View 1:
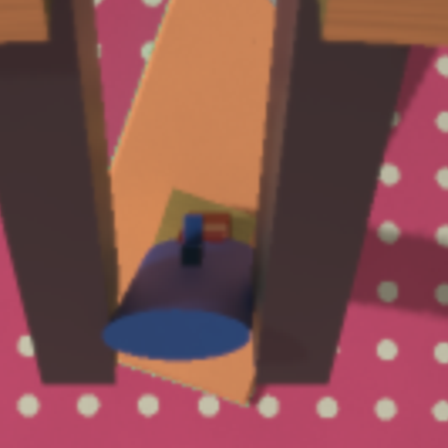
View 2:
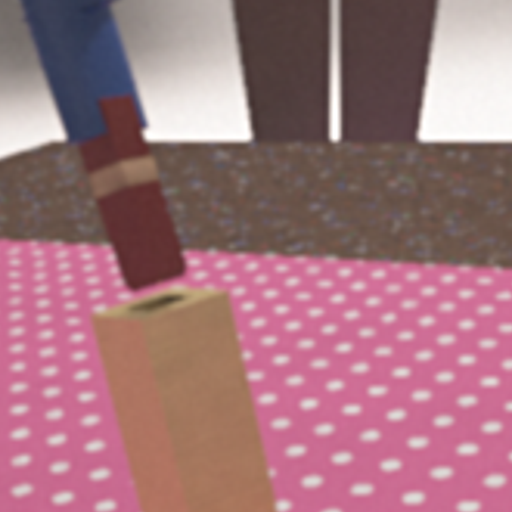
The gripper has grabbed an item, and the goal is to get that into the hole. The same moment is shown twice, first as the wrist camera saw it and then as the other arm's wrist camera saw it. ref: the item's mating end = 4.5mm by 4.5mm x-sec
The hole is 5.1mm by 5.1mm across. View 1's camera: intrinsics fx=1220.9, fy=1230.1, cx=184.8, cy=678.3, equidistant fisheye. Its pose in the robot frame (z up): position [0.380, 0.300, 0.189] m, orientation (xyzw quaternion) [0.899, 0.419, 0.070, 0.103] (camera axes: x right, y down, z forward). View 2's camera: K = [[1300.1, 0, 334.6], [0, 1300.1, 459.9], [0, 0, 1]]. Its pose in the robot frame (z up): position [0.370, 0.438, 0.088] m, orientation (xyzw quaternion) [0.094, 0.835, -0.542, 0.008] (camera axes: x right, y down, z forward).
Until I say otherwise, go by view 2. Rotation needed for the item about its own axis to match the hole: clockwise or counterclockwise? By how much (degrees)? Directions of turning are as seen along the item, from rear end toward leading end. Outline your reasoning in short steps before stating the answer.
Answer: Across its leading end, its midline runs from (145, 289) to (172, 280)
Matched to the hole, that would run from (150, 287) to (168, 281)
So it's rolled about 20° counterclockwise
So: clockwise, 20 degrees
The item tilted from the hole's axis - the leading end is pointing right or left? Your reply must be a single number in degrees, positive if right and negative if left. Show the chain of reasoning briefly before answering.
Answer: Leading end at (159, 284)
20 mm back along its center line: (90, 76)
If it were straight, that would be at (106, 69)
The difference has a component of 17.5 px left
At about 11.0 px/mm, that's 17.5 / 11.0 = 1.6 mm
Its rear end leans asin(1.6 / 20) = 5° that way, so its leading end points right
So: 5
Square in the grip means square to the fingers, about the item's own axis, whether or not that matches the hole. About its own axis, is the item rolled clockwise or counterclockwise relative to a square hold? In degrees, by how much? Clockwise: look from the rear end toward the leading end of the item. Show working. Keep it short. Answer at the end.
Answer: Across its leading end, its midline runs from (145, 289) to (172, 280)
Square in the fingers, that would run from (145, 288) to (172, 280)
So it's rolled about 1° counterclockwise
So: counterclockwise, 1 degree
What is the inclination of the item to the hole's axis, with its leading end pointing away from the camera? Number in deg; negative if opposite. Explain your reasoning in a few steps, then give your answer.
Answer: If it were straight, the item would be seen about 81° from end-on
It's seen about 90° from end-on
Its rear end leans 90 - 81 = 9° away from the camera, so its leading end points towards the camera
So: -9
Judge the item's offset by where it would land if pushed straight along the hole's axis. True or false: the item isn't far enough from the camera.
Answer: True
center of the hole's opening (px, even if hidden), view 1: (200, 244)
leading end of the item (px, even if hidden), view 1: (210, 230)
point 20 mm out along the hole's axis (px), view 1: (203, 246)
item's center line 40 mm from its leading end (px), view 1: (182, 318)
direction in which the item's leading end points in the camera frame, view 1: [0.07, -0.51, 0.86]
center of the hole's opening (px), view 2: (158, 302)
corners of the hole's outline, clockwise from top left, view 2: (122, 308), (166, 294), (193, 296), (149, 311)
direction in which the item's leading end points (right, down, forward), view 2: [0.30, 0.94, 0.16]
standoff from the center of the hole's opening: 2.0 mm
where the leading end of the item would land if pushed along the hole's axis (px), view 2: (163, 304)
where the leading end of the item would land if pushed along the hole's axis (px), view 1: (209, 230)
